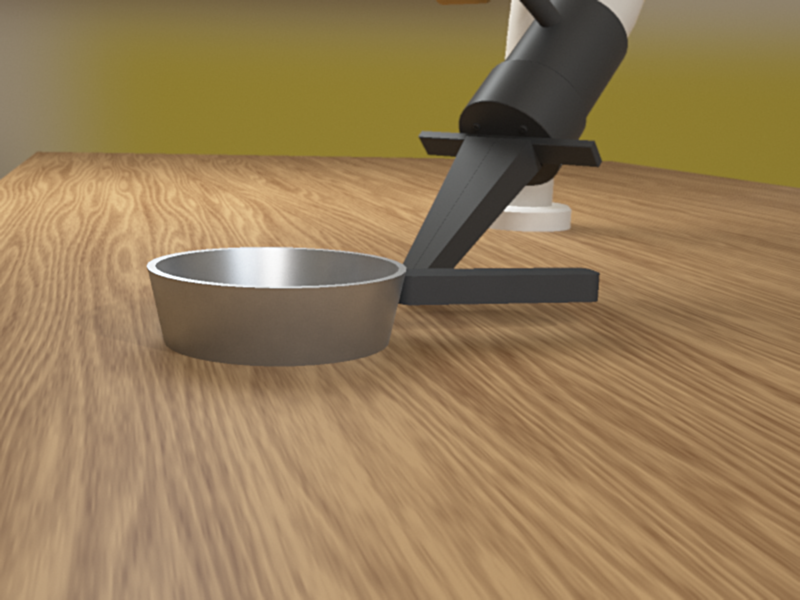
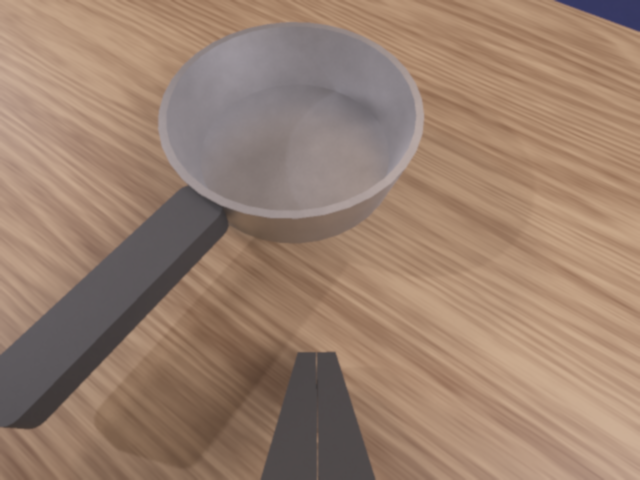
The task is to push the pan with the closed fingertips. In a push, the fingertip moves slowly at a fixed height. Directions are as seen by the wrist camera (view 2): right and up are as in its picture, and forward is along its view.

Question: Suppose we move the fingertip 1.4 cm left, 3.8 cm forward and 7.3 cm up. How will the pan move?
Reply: It slides along with almost no turn.

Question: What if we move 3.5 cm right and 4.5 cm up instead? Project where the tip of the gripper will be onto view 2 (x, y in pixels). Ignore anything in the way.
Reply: [406, 250]
